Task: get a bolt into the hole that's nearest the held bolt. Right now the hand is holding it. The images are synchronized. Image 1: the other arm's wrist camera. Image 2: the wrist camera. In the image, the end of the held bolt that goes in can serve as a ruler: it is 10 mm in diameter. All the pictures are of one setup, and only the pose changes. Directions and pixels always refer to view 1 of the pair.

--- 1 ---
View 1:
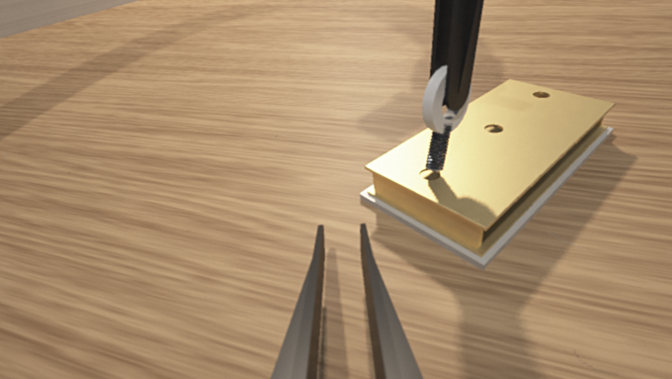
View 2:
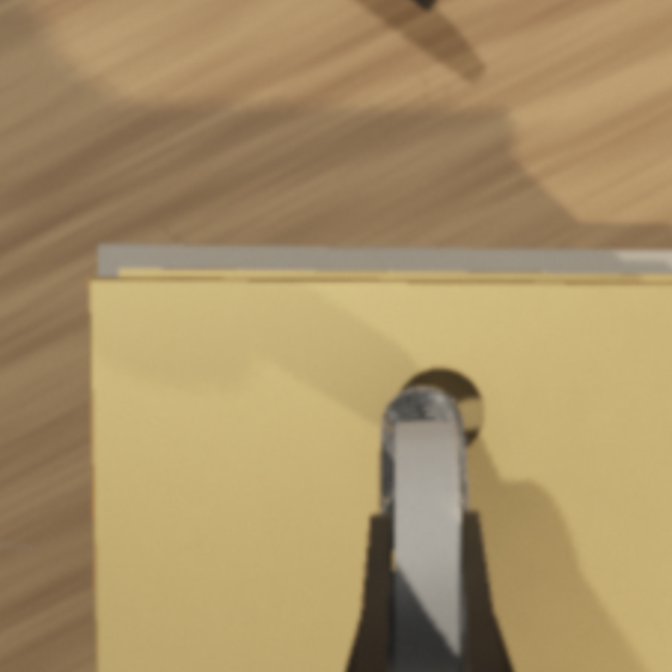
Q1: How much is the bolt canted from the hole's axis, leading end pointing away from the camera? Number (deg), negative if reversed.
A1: -17
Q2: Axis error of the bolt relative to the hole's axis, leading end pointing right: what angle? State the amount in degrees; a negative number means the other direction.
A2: -9
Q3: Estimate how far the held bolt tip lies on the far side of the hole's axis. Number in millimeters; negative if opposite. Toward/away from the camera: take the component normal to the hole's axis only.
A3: -0.7

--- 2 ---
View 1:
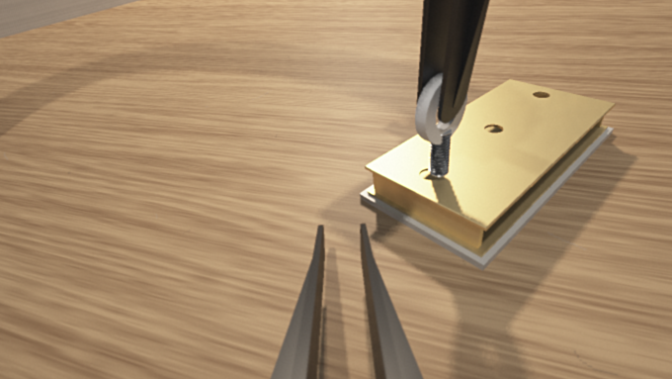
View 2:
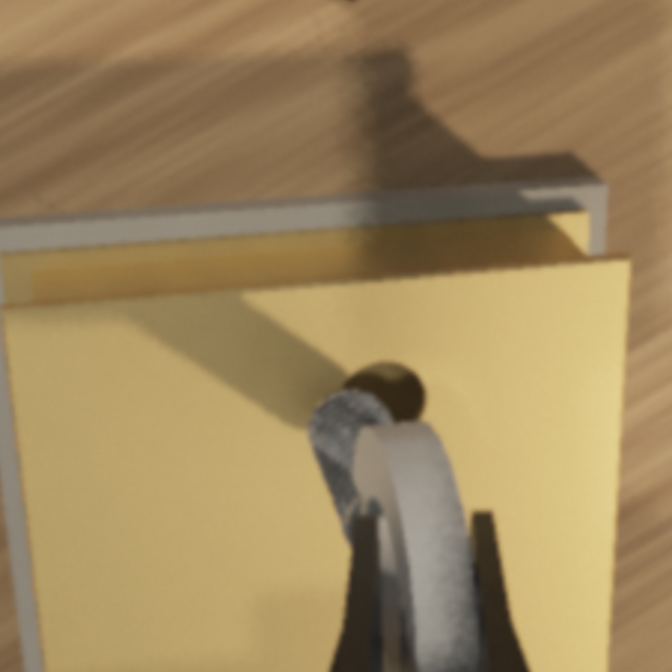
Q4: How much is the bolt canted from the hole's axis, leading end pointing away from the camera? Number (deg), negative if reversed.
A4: 0
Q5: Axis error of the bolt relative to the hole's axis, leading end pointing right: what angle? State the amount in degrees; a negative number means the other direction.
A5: 0
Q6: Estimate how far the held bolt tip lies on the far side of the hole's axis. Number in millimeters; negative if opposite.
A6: -1.9

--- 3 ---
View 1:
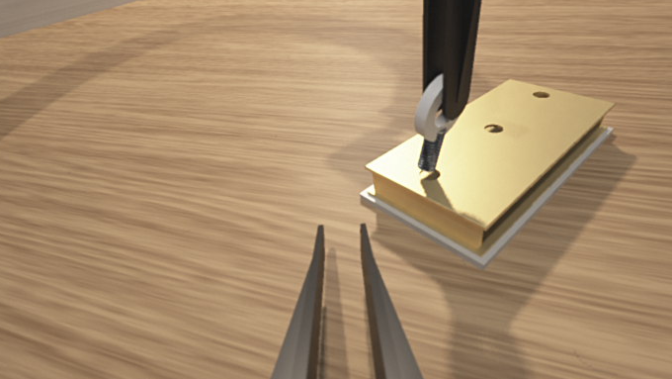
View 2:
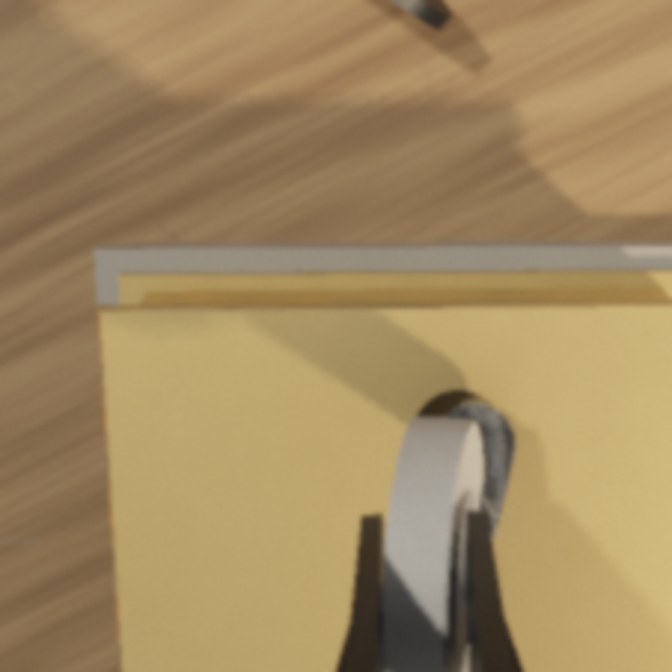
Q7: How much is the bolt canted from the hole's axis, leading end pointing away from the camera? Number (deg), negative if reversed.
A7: 3
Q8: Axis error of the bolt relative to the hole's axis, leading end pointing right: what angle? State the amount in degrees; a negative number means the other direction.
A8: -11
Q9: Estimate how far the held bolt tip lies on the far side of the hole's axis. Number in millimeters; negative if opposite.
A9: 0.9

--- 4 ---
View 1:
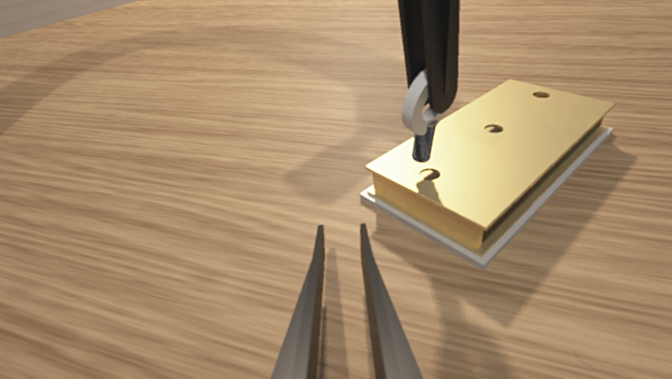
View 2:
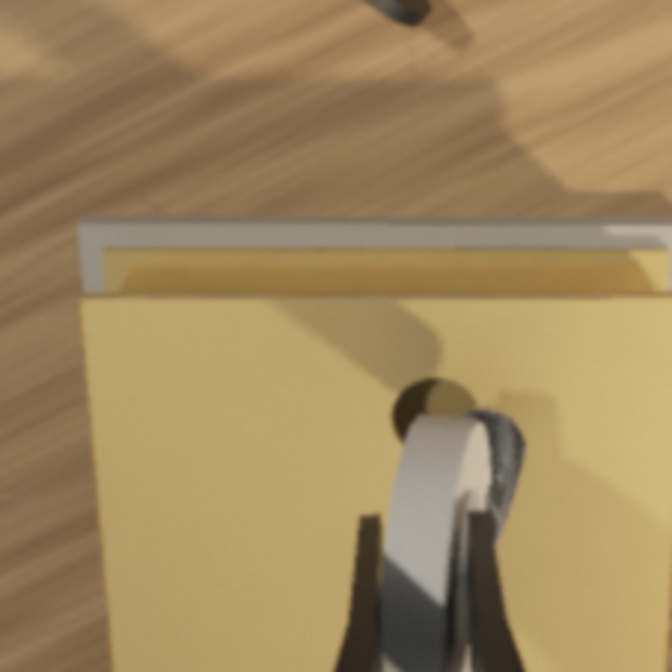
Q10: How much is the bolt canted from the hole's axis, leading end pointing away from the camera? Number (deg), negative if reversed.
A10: 10
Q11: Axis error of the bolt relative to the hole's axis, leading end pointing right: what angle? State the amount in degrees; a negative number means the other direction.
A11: -6
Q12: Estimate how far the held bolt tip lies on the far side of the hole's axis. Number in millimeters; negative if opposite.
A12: 3.7

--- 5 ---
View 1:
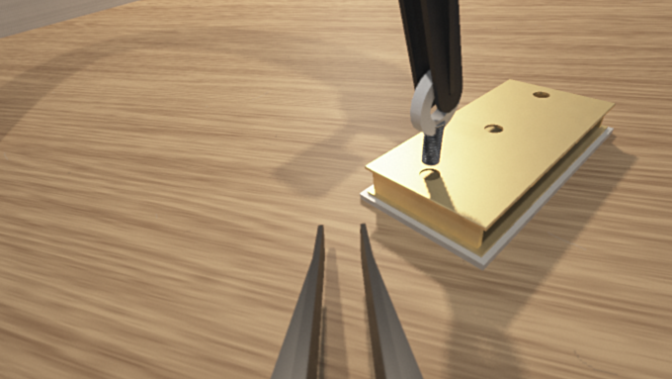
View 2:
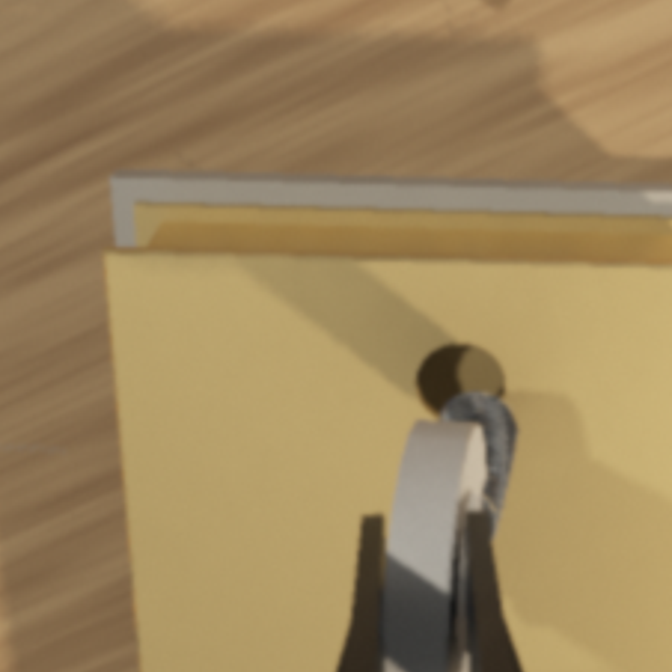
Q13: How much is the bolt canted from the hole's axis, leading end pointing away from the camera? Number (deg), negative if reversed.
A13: 4
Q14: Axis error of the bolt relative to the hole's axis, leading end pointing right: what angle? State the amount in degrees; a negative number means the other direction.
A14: -4
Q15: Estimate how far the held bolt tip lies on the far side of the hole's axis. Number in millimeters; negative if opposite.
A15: 3.9

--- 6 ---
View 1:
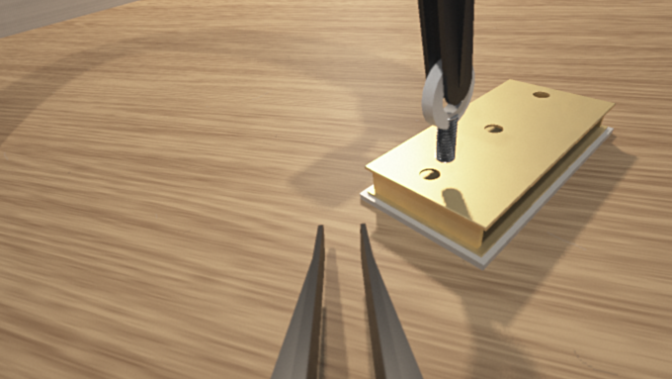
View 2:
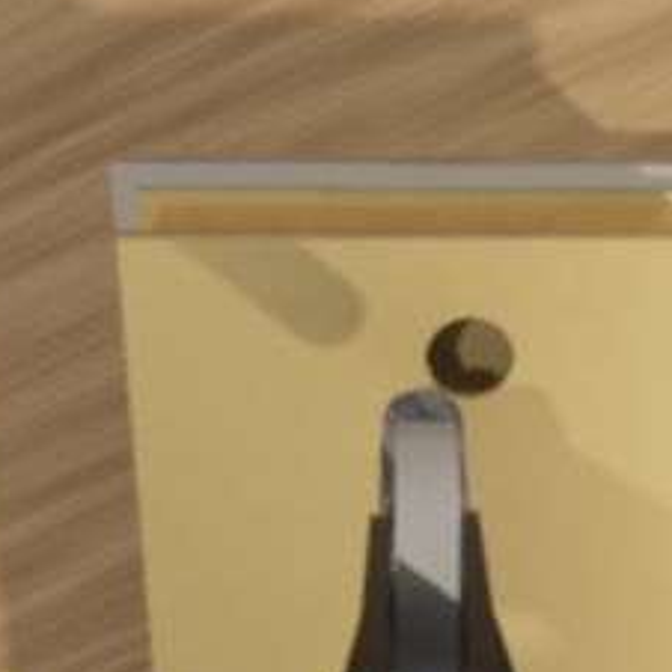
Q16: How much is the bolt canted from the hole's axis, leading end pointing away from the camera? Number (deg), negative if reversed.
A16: 0
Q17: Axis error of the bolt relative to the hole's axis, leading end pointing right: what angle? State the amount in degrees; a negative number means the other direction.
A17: 0
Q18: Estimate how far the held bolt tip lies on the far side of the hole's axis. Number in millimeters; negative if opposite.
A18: -0.5
